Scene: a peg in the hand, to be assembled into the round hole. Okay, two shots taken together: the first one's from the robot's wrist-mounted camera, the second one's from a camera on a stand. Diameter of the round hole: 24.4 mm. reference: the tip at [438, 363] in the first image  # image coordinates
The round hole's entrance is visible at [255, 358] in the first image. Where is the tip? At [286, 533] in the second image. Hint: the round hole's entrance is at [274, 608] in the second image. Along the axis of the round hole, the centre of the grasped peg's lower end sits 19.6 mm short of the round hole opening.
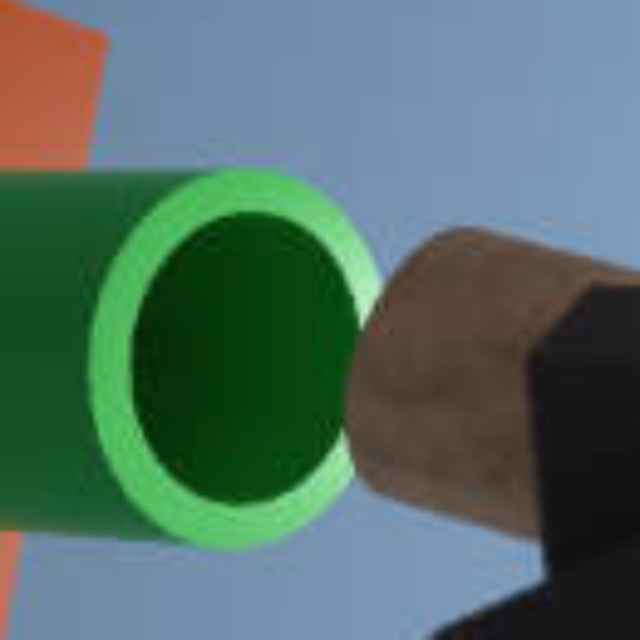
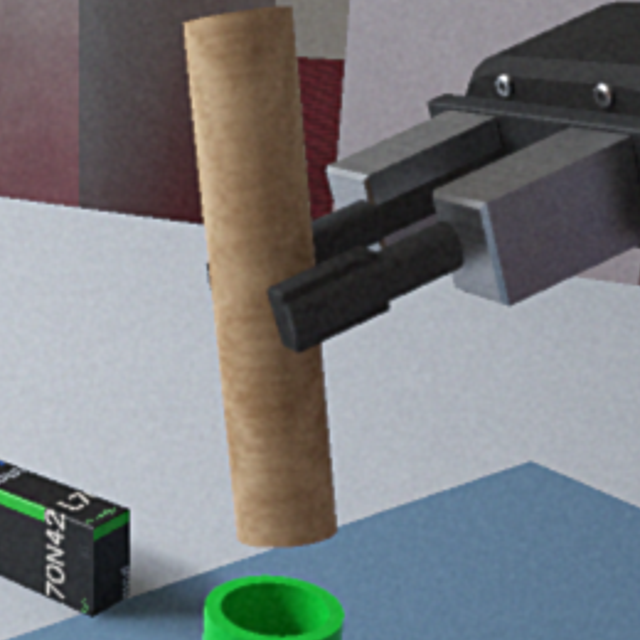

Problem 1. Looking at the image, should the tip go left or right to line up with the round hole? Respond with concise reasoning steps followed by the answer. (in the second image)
Tip at [286, 533], round hole at [274, 608]
Gap along the axis ≈ 19.6 mm
Pushed straight in, it lands at [281, 609]
Its miss has a component of 7.5 px right
Scale that way ≈ 4.47 px/mm
Offset = 7.5 / 4.47 = 1.7 mm
So: left

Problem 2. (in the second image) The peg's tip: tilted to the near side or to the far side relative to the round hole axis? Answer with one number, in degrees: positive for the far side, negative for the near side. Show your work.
If it were straight, the peg would be seen about 62° from end-on
It's seen about 74° from end-on
Its back end leans 74 - 62 = 12° to the far side, so its tip points to the near side
So: -12

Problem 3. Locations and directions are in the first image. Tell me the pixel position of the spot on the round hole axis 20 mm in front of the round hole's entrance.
[456, 366]

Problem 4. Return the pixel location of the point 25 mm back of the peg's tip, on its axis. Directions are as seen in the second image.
[276, 424]

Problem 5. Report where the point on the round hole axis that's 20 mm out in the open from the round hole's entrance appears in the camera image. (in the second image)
[279, 531]

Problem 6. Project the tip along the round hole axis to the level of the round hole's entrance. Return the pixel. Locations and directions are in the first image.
[239, 355]

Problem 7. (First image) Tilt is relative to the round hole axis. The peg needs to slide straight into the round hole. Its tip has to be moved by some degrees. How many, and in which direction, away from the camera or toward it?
8 degrees, away from the camera.
